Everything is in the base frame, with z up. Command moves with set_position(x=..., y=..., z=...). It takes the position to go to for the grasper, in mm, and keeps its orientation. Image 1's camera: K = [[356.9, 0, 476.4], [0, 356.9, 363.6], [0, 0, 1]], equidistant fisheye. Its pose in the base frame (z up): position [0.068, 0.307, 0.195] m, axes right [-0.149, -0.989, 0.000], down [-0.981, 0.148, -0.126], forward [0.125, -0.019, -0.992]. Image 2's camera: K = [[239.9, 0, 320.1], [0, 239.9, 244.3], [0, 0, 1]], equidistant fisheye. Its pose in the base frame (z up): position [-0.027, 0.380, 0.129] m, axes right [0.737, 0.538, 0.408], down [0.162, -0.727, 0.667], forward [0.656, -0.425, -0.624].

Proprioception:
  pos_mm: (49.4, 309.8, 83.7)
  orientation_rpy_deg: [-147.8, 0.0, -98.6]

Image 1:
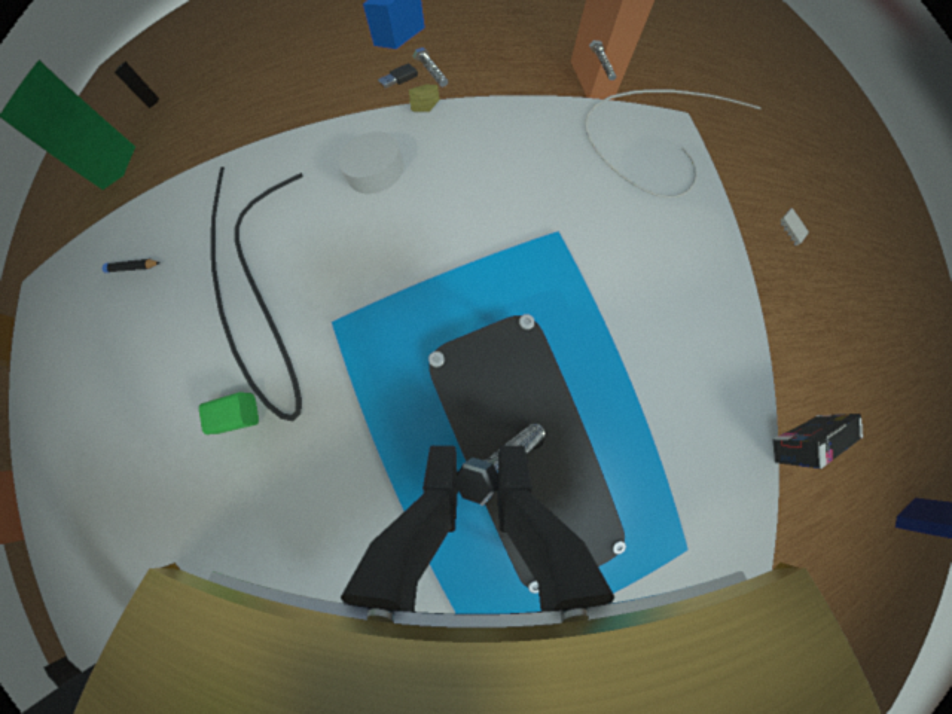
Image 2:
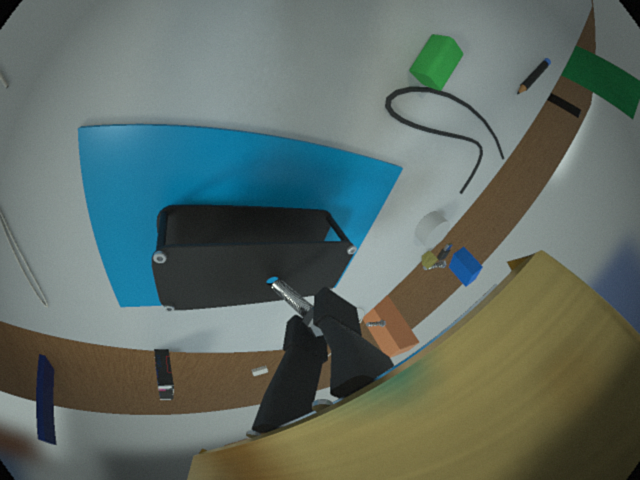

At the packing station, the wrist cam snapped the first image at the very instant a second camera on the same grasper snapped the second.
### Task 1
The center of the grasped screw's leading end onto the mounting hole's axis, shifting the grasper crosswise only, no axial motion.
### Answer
set_position(x=46.0, y=310.6, z=83.7)
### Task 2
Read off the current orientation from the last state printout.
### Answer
[-147.8, 0.0, -98.6]
